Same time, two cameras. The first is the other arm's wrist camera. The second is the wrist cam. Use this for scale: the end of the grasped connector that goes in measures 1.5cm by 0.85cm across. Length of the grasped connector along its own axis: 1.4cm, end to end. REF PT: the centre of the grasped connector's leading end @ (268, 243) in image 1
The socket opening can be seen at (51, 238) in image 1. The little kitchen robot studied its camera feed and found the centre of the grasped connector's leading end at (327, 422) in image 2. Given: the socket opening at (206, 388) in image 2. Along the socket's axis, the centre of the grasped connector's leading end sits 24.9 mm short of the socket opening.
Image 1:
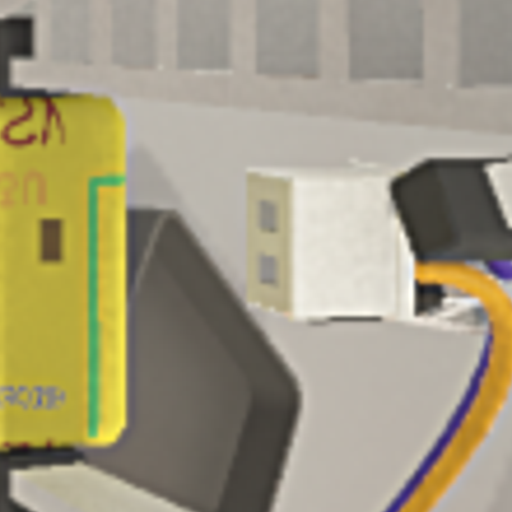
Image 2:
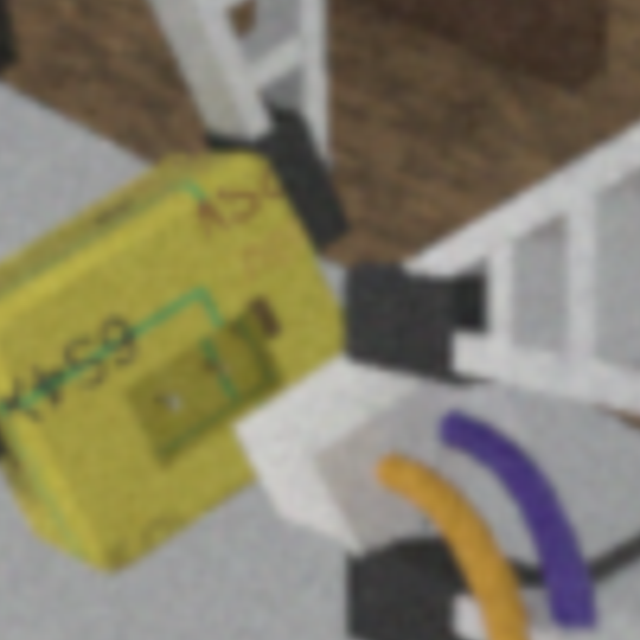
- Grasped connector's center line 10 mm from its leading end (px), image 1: (350, 240)
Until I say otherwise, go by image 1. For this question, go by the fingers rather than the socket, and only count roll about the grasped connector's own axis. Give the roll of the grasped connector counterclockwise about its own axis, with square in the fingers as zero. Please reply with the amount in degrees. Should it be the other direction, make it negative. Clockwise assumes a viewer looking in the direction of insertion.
29
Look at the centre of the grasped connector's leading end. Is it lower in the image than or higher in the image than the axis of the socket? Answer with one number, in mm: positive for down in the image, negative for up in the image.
1.1
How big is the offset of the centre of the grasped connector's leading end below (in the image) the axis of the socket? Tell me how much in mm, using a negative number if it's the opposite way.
1.1
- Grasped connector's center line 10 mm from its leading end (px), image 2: (392, 441)
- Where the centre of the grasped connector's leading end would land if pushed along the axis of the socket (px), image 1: (55, 248)
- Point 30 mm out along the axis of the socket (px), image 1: (305, 232)
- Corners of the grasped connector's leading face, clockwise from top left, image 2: (232, 426), (375, 331), (419, 418), (278, 515)
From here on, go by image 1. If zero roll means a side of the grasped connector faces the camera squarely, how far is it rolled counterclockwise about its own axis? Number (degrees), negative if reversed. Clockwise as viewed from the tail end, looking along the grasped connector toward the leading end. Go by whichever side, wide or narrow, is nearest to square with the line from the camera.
10
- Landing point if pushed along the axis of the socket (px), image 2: (194, 385)
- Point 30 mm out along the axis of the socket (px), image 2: (372, 434)
